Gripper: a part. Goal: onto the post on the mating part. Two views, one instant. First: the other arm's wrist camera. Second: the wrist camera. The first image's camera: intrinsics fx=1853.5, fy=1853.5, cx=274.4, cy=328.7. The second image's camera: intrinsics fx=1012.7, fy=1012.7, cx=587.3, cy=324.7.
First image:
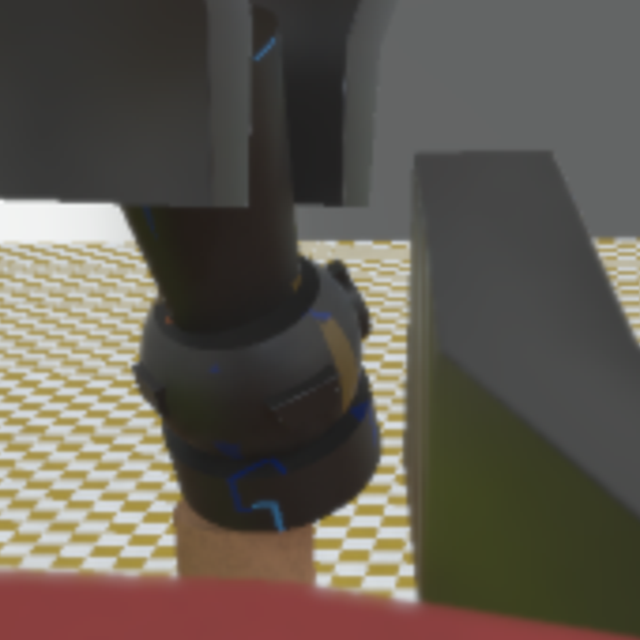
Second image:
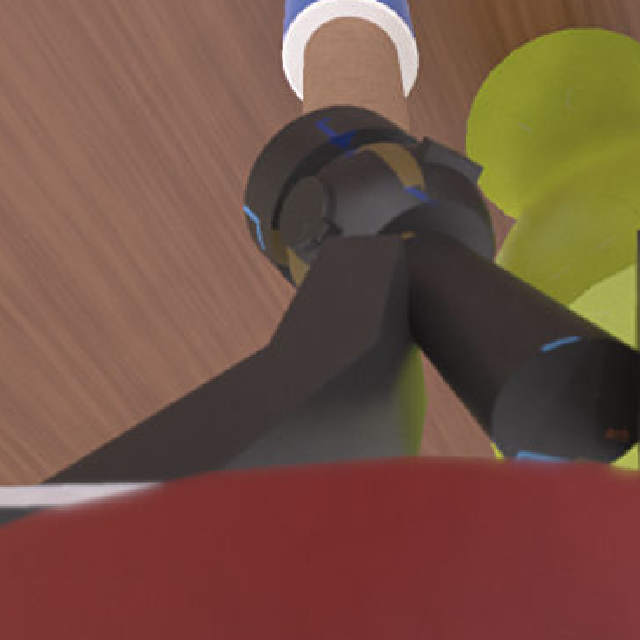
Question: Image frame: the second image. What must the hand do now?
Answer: Tilt the part's tail end 24° to the left and 4° away from the viewer, pivoting on its leading end. Shift the part 3.7 mm to the right and 3.2 mm away from the viewer. Then slide it straight on.
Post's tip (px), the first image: (242, 507)
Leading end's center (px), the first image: (279, 459)
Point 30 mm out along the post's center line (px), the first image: (229, 261)
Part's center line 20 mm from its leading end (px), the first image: (245, 330)
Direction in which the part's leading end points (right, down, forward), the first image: [0.19, 0.77, 0.61]
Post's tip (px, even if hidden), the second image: (361, 194)
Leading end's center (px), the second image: (334, 193)
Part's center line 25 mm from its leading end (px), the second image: (425, 274)
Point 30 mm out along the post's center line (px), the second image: (371, 320)
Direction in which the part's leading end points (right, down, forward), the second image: [-0.60, -0.47, 0.65]
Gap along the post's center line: 5.2 mm
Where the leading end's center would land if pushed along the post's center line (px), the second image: (333, 174)
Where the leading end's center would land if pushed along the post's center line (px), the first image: (281, 500)
